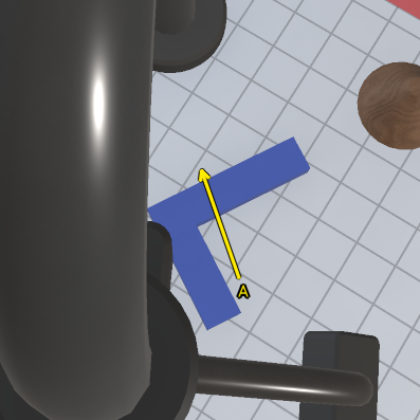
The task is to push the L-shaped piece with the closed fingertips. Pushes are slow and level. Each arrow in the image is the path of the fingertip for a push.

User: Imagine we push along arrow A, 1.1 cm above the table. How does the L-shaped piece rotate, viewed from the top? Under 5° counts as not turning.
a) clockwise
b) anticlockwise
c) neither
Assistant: c
